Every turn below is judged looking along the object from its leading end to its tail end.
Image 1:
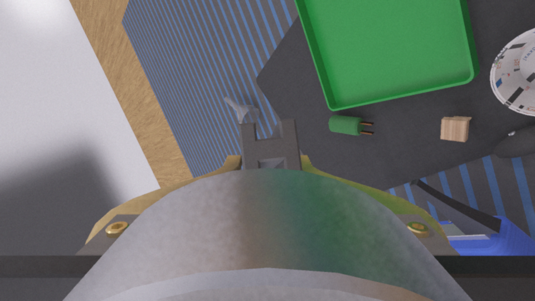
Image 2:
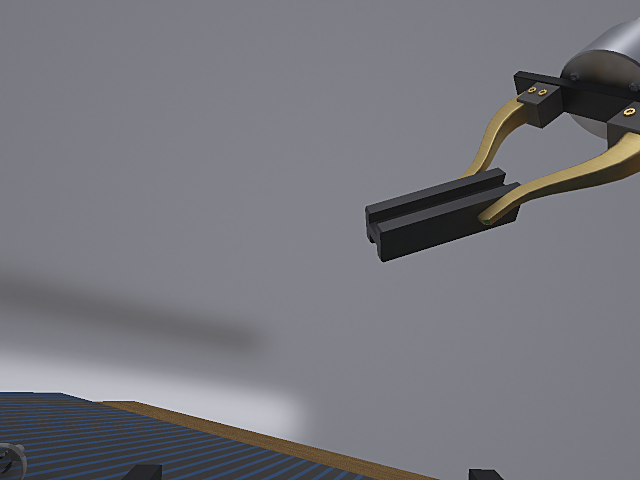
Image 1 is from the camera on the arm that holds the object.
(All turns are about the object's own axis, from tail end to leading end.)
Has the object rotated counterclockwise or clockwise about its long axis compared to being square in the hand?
Clockwise
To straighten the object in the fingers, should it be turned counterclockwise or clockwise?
Counterclockwise
